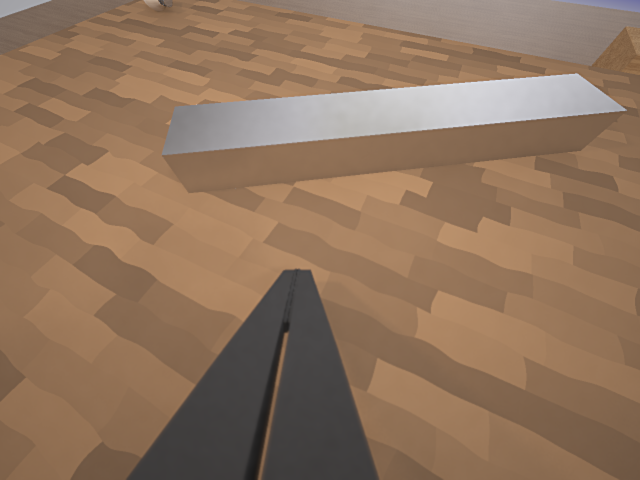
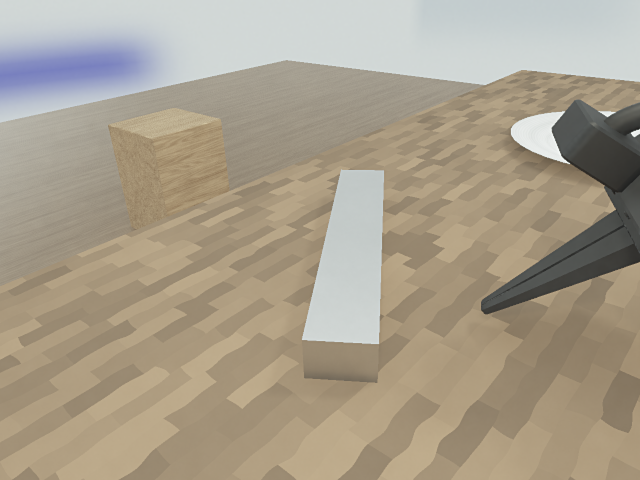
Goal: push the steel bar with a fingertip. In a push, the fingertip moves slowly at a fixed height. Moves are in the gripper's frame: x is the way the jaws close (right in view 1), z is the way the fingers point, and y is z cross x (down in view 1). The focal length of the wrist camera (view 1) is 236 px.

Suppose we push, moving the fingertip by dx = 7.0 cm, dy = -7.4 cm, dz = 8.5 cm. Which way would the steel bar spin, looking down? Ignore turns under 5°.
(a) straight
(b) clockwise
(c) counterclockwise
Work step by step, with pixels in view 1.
The push goes from [297, 272] to [404, 121].
In view 1, it goes mostly up.
The center of mass is at [393, 130].
The push's line passes through the center of mass.
Pushing up, through the center of mass, slides it with almost no turn.
Answer: a
